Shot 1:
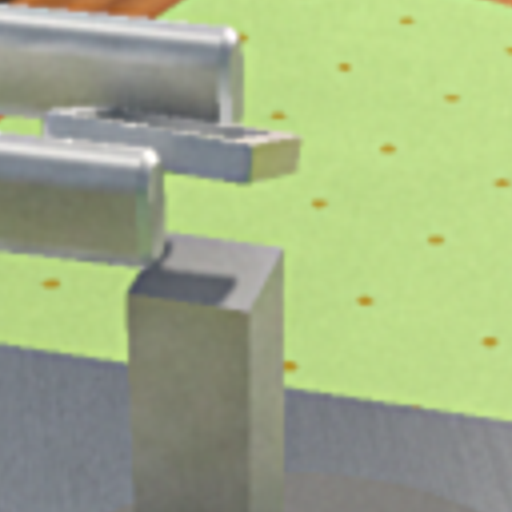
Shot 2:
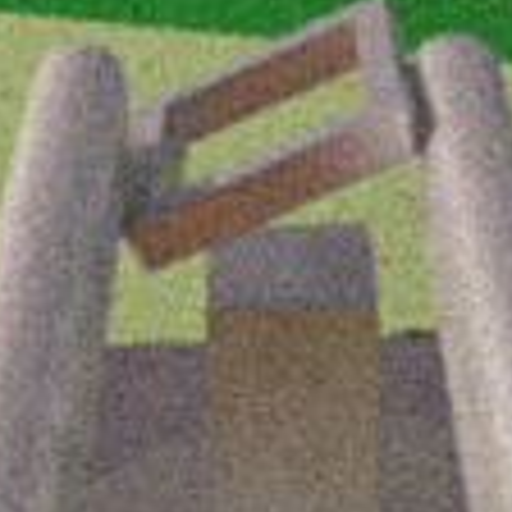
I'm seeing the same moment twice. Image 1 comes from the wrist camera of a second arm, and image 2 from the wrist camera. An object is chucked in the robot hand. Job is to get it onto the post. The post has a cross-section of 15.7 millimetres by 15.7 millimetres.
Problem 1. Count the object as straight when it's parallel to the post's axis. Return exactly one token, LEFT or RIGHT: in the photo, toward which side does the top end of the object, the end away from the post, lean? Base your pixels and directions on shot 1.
RIGHT
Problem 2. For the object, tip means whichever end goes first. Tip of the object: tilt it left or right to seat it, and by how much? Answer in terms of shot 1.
Right by 9°
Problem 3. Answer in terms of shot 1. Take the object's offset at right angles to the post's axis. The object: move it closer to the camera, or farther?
Closer
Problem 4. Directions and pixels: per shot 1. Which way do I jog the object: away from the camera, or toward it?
toward
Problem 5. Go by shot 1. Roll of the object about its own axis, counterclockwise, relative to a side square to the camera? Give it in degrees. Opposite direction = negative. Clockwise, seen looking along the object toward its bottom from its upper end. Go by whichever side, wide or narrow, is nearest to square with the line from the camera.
-15
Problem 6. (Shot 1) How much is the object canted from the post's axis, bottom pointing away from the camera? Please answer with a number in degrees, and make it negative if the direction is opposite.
-24
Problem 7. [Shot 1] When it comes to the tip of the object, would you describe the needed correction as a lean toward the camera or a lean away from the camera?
Away
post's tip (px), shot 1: [205, 270]
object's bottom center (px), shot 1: [171, 162]
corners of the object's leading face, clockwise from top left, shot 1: [36, 151], [102, 142], [299, 173], [247, 185]
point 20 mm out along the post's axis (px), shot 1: [202, 128]
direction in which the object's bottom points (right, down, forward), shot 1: [-0.14, 0.97, 0.18]
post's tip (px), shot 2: [291, 264]
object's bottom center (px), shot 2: [281, 148]
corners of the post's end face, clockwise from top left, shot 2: [209, 225], [369, 221], [380, 308], [204, 312]
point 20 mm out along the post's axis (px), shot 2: [288, 68]
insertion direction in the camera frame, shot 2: [0.01, 0.95, 0.32]
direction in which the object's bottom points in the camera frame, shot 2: [0.44, 0.86, 0.28]
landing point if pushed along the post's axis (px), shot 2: [284, 289]
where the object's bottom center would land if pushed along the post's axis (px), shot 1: [174, 262]
